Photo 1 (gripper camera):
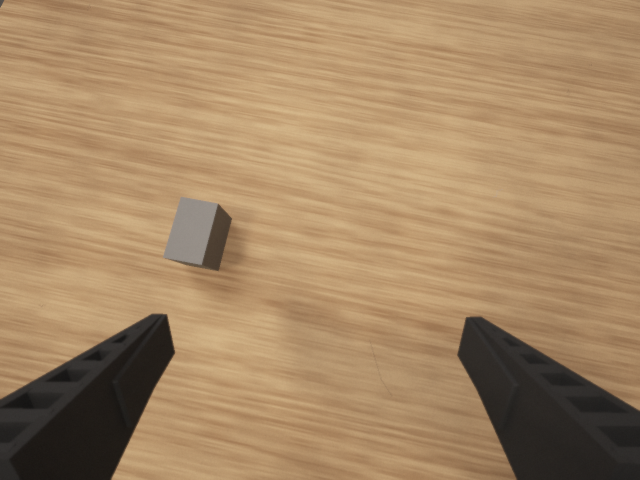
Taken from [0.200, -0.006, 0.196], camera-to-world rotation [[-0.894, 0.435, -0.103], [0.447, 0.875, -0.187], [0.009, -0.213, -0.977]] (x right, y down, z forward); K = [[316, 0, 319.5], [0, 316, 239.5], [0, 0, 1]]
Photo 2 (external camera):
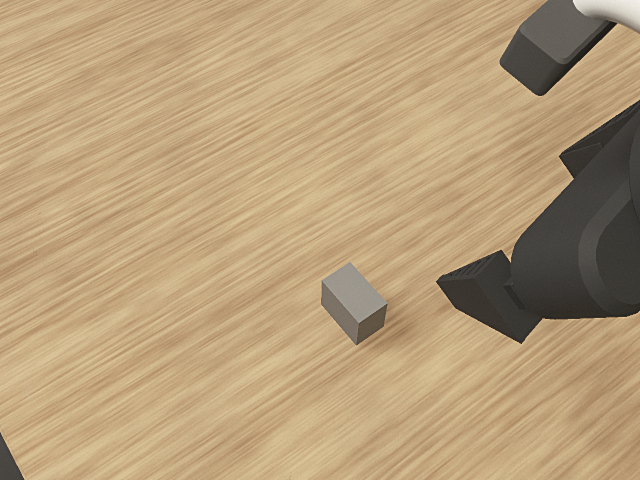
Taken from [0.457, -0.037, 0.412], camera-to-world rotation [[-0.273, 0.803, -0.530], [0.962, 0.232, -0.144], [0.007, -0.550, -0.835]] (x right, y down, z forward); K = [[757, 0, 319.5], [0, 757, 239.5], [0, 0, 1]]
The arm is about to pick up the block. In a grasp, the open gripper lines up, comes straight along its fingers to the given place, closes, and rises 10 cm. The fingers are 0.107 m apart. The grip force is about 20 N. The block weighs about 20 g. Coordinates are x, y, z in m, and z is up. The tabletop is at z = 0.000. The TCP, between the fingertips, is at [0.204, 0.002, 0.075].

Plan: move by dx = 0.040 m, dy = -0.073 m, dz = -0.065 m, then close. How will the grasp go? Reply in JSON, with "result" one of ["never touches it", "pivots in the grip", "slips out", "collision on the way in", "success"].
{"result": "success"}
